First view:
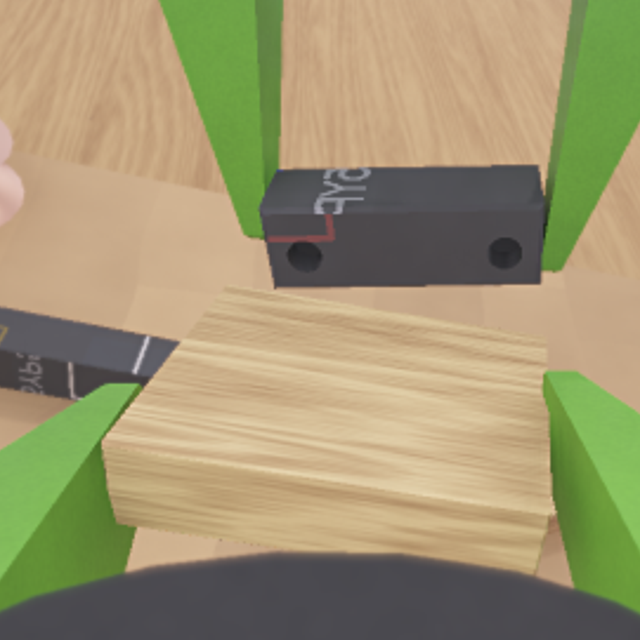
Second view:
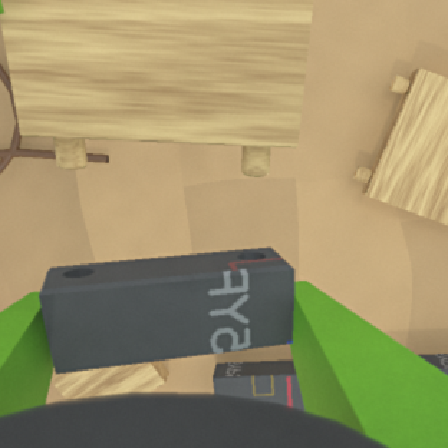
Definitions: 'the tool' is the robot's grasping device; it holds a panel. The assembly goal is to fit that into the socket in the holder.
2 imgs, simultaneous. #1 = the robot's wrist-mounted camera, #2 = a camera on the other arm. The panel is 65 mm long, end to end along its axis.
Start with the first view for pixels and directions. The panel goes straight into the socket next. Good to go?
Not yet. Swing the panel's tail end 4.6° right and 7.6° away from the camera, pivoting on its leading end. Roll it 9.4° counterclockwise, as seen from its tail end. Move the panel 1.1 mm right and 4.2 mm toward the camera. Then push it straight in.

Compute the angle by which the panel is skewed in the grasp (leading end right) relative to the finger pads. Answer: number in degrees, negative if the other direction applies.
+9.1

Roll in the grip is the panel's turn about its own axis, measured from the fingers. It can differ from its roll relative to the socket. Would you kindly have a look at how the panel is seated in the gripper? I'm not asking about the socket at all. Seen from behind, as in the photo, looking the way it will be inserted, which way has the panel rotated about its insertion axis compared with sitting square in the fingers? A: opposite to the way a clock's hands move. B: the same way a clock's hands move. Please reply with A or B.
B

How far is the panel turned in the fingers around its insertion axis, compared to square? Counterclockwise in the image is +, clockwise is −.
-7.4°

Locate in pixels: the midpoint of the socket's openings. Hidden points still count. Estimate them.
(404, 255)

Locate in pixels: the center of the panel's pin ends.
(390, 325)

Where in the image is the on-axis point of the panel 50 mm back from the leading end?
(345, 459)

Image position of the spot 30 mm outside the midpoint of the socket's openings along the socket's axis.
(395, 329)

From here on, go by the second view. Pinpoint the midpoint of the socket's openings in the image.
(167, 264)

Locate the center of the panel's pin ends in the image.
(165, 170)

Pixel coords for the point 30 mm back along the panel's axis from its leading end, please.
(161, 27)

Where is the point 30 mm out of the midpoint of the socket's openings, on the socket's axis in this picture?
(155, 139)

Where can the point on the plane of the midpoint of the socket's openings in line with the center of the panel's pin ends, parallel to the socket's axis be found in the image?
(173, 259)

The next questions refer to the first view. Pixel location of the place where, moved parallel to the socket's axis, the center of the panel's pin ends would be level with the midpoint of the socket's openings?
(397, 271)

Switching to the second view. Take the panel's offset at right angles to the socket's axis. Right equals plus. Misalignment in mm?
1.5 mm

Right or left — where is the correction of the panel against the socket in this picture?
Left
